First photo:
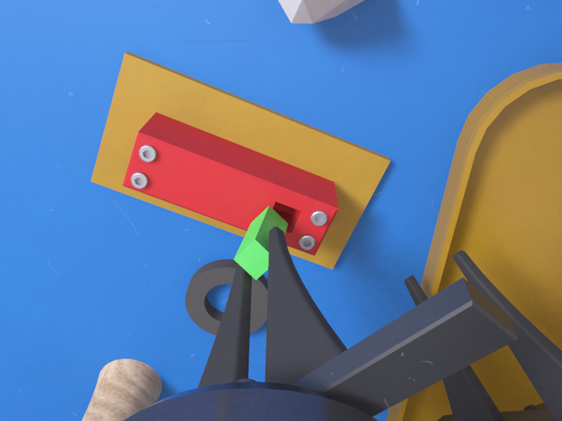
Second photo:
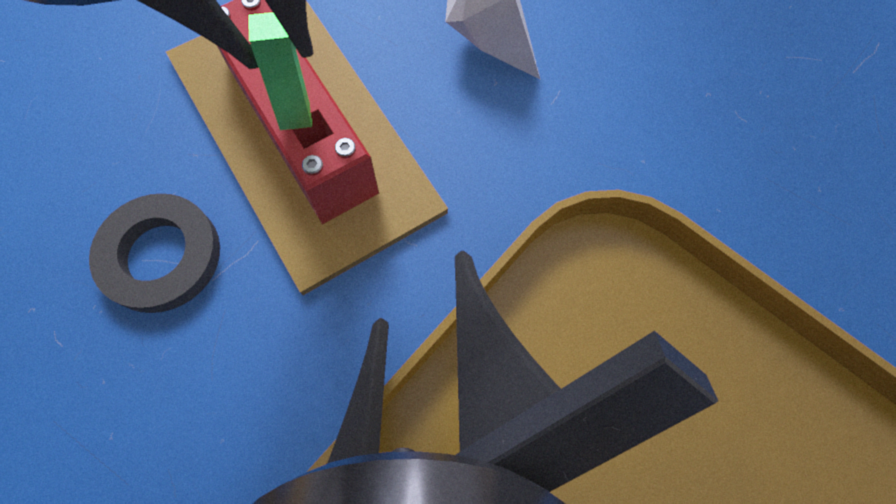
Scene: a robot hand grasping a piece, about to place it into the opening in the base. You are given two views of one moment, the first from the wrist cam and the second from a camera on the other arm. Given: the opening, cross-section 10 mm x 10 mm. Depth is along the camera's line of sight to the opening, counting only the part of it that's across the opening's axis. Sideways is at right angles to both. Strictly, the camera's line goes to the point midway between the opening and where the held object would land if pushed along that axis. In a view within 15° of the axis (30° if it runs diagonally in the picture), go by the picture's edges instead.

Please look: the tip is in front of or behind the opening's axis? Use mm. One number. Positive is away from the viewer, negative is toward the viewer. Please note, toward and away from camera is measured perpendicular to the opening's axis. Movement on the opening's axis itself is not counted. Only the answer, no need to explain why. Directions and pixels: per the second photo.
3.9
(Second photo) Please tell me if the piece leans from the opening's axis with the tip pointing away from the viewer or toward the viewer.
Toward
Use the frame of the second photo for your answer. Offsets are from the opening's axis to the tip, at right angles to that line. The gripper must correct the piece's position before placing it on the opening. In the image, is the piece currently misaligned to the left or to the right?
To the left
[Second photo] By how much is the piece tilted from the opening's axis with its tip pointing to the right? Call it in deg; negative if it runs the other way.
-4
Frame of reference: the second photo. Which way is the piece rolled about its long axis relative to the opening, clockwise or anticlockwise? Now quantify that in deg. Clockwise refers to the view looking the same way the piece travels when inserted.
Clockwise, 22 deg
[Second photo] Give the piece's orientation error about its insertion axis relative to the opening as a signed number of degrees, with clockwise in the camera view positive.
22°
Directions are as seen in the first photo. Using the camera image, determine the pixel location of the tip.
(269, 223)
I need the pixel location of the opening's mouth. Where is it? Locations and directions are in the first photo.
(283, 218)
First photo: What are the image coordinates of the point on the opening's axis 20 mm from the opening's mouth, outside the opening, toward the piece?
(282, 245)
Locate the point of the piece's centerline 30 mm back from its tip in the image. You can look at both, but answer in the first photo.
(256, 256)
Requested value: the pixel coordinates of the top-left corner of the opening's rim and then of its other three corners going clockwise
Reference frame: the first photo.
(275, 201), (301, 211), (290, 233), (265, 224)
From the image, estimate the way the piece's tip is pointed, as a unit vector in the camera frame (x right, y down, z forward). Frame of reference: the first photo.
[0.10, -0.31, 0.94]
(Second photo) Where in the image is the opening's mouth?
(311, 128)
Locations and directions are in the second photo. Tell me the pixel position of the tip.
(295, 116)
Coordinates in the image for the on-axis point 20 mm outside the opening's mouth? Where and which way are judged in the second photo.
(295, 88)
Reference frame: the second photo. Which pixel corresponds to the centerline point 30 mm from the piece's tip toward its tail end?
(271, 35)
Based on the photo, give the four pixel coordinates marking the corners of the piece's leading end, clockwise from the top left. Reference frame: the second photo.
(278, 106), (309, 103), (311, 126), (279, 130)
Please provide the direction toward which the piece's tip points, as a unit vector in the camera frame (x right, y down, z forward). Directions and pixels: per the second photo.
[-0.02, 0.49, 0.87]
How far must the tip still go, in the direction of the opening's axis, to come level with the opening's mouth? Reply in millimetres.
2.8 mm
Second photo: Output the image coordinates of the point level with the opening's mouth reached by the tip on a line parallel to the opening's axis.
(297, 121)
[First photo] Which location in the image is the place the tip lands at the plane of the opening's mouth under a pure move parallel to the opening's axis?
(269, 219)
